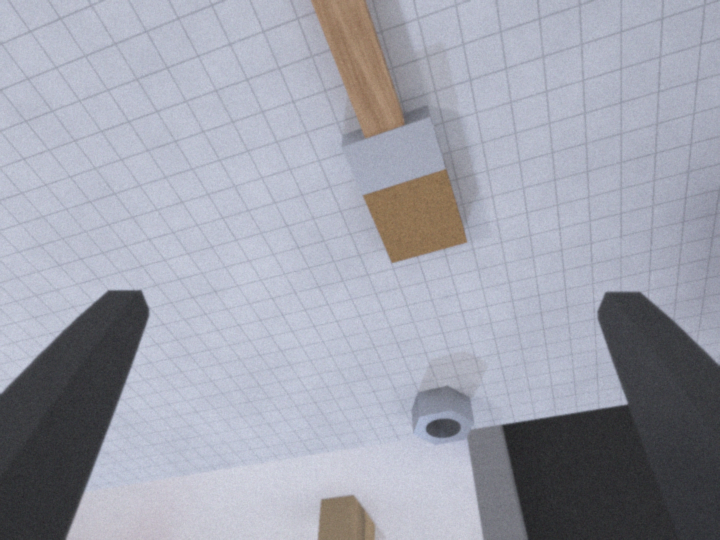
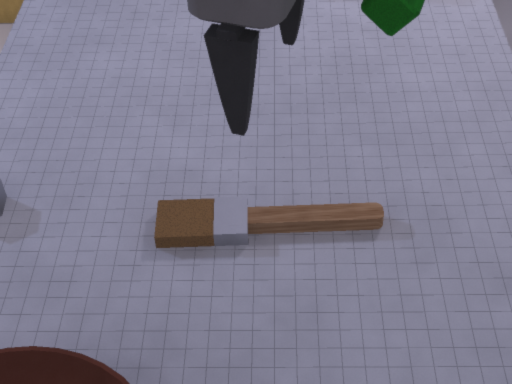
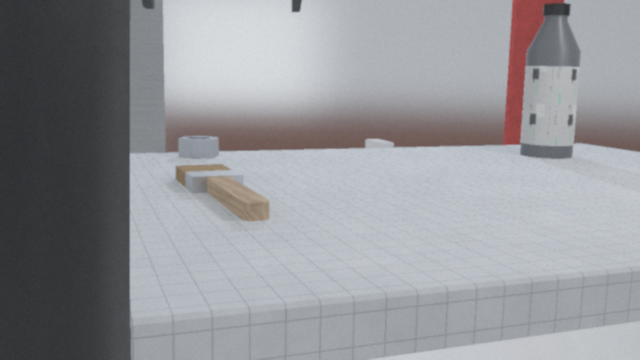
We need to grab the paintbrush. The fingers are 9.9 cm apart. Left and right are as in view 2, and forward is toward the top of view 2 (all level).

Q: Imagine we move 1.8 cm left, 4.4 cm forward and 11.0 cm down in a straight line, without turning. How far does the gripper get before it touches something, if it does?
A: All the way
